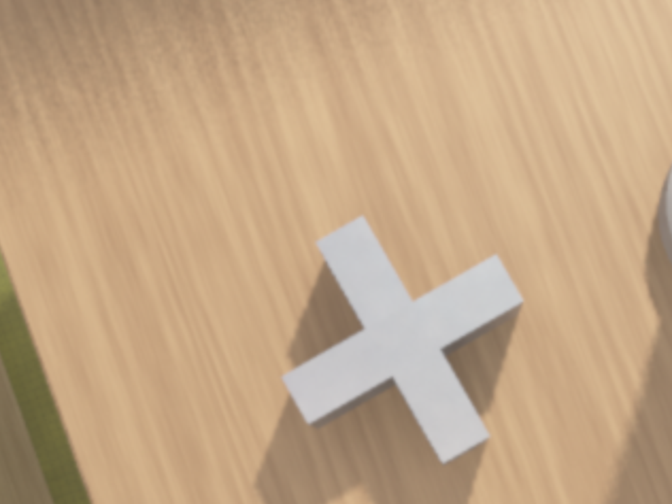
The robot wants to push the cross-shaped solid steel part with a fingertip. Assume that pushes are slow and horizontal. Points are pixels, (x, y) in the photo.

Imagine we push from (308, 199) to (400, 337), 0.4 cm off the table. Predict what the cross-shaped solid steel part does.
It slides along with almost no turn.

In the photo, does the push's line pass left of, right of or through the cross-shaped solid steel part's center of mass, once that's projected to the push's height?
Through it

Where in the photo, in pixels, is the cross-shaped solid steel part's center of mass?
(404, 344)
